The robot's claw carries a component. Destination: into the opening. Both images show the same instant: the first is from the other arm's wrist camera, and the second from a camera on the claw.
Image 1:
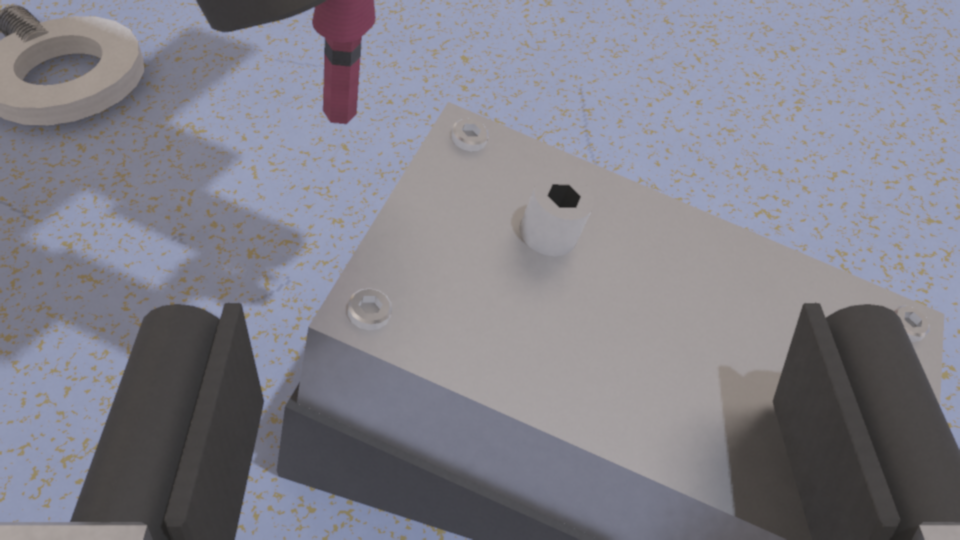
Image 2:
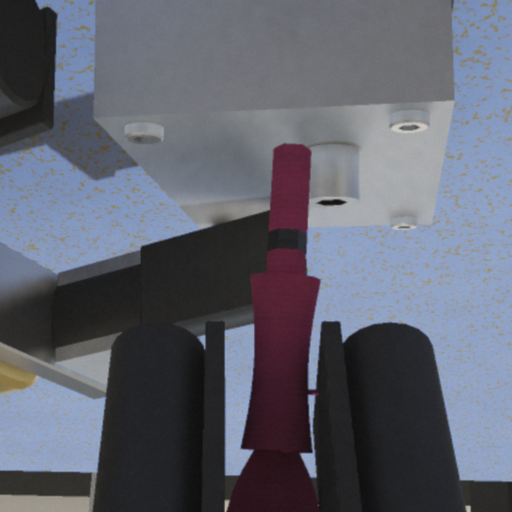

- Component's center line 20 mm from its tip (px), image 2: [283, 317]
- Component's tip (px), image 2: [292, 148]
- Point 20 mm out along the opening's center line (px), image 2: [333, 338]
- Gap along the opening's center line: 0.3 mm
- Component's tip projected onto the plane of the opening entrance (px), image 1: [339, 115]
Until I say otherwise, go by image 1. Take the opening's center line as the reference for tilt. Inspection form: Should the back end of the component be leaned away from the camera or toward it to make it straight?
The back end should be leaned 2° away from the camera.
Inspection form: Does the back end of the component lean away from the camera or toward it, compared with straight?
The back end leans 2° toward the camera.
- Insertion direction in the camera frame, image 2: [0.00, -0.99, 0.14]
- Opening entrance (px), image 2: [331, 202]
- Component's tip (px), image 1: [339, 113]
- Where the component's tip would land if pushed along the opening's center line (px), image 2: [292, 146]
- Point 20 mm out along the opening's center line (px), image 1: [613, 82]
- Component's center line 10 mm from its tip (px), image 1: [342, 55]
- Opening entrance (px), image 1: [564, 196]
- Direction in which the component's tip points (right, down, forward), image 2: [0.06, -0.98, 0.18]
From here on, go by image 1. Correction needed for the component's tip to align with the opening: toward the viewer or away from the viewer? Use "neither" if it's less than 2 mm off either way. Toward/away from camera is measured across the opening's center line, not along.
Toward
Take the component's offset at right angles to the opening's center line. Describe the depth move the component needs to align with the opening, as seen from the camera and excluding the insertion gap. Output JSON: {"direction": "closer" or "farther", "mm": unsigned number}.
{"direction": "closer", "mm": 2.8}
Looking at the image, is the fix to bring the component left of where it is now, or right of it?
The fix is to bring it right.
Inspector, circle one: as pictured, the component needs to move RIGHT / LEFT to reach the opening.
Right
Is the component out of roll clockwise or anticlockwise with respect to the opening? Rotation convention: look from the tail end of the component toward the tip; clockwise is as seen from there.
Clockwise
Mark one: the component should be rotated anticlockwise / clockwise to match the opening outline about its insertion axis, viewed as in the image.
anticlockwise
